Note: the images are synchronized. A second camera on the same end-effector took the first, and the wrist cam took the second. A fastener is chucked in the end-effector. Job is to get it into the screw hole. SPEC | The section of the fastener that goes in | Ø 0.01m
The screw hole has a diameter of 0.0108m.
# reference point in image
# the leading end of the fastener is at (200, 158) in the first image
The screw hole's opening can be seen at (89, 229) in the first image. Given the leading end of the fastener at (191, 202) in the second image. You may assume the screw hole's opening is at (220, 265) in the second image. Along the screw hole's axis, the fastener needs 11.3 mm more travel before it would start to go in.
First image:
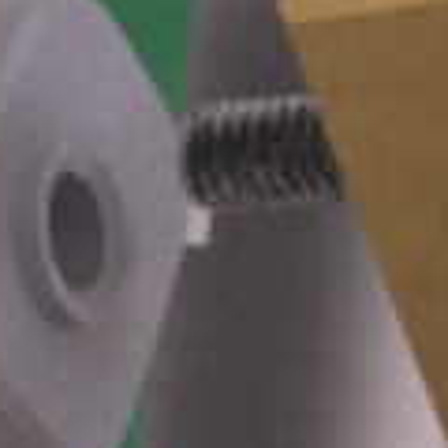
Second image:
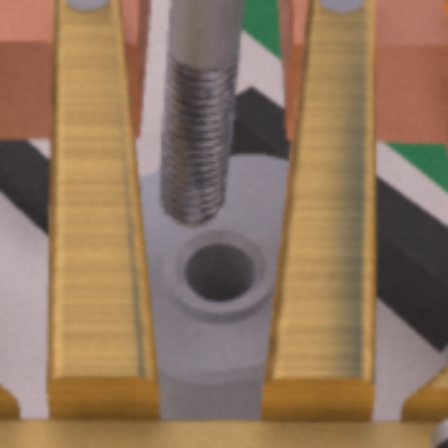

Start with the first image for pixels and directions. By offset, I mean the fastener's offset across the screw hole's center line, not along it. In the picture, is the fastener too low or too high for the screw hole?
It's too high in the picture.
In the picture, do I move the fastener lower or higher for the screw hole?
Move it lower in the picture.
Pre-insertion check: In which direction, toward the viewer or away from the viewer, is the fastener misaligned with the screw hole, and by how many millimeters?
Toward the viewer, 0.8 mm
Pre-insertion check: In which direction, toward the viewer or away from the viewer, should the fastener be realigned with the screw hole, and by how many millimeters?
Away from the viewer, 0.8 mm
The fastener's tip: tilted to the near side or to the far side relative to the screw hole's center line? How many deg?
1° to the near side
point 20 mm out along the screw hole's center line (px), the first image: (307, 197)
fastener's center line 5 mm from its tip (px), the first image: (256, 153)
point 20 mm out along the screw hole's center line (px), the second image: (221, 170)
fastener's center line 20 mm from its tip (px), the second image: (199, 103)
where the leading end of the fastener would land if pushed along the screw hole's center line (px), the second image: (191, 254)
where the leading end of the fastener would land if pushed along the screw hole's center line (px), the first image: (78, 176)
